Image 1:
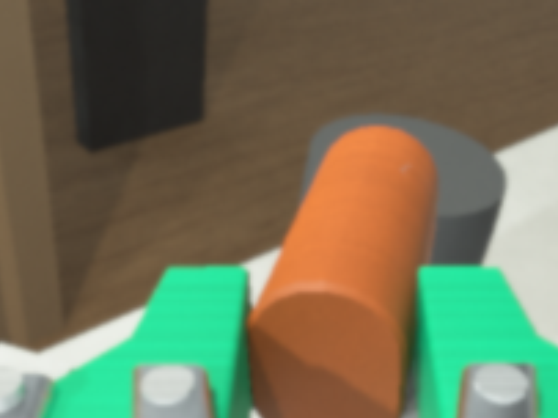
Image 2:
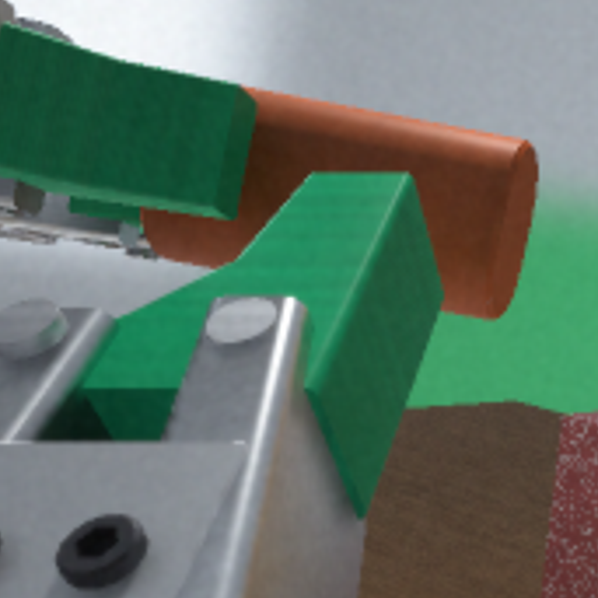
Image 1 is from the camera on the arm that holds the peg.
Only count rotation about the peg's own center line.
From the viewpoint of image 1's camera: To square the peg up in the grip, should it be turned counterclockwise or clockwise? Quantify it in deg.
0°
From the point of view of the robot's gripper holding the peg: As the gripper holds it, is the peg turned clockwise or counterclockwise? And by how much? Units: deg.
0°
